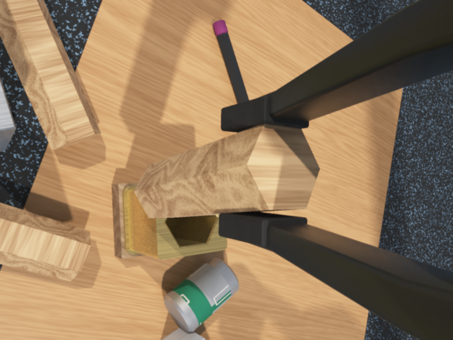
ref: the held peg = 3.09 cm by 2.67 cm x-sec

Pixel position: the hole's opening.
(192, 219)

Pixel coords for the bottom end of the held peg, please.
(162, 191)

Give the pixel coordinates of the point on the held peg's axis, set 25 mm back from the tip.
(185, 187)

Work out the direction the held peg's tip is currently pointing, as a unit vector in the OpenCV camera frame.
[-0.56, 0.12, 0.82]

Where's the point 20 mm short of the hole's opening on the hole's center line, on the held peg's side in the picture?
(210, 220)

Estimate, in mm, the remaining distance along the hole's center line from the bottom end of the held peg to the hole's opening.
9.5 mm

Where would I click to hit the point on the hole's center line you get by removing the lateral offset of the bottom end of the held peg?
(200, 220)

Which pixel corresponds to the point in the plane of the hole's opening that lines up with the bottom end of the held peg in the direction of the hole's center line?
(155, 192)

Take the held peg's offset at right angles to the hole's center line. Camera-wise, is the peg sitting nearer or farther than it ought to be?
nearer

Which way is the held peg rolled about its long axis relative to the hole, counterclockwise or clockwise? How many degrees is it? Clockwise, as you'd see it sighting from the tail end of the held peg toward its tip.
3 degrees clockwise

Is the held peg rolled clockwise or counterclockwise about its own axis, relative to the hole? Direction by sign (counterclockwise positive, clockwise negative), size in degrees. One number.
-3

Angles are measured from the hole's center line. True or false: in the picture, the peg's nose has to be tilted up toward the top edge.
True

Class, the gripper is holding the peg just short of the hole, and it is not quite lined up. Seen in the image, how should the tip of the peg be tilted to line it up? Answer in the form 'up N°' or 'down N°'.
up 3°
